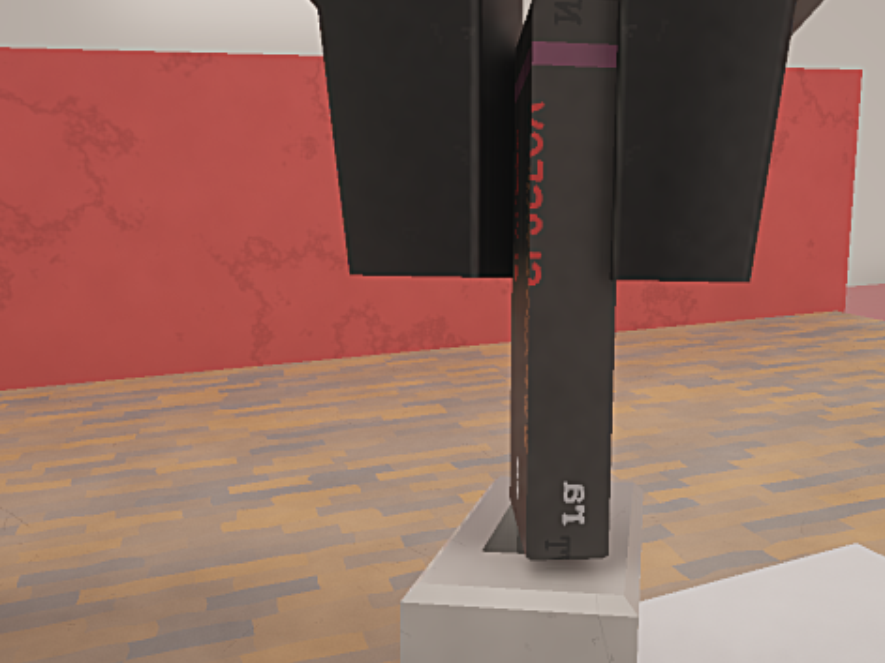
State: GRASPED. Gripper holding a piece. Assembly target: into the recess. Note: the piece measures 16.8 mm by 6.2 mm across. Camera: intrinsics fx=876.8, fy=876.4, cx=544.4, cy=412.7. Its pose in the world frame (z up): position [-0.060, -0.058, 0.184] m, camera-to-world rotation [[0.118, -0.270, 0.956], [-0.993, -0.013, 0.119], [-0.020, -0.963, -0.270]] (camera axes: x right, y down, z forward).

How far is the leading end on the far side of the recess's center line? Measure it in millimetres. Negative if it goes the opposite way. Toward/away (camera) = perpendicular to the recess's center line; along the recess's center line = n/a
-7.0
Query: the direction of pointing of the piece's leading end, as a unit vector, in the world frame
[-0.11, 0.02, -0.99]
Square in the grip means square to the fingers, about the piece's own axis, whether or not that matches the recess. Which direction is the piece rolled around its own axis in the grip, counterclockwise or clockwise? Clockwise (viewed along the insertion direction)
counterclockwise
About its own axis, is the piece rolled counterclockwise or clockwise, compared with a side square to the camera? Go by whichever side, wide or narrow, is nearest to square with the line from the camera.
counterclockwise
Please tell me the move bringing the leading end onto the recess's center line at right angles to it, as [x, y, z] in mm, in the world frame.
[6.9, 0.9, -0.8]
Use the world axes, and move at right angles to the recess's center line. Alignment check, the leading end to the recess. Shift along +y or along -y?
+y
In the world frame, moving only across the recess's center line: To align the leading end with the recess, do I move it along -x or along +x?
+x
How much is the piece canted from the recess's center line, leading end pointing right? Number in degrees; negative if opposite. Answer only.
0.1
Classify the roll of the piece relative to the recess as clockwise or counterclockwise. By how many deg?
counterclockwise, 13.2°
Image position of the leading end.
(553, 528)
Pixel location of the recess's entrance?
(551, 521)
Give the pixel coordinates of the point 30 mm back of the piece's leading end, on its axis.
(560, 156)
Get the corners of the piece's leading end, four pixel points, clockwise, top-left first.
(509, 501), (575, 501), (608, 560), (525, 562)
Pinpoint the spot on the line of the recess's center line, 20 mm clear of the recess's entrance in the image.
(555, 301)
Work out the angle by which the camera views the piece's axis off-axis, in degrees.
73.0°
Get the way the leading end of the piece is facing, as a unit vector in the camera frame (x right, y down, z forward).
[-0.02, 0.99, 0.17]
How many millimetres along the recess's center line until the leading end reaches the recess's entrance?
1.4 mm
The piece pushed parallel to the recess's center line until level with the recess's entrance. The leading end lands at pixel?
(553, 544)
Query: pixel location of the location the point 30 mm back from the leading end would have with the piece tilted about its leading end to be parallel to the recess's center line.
(561, 156)
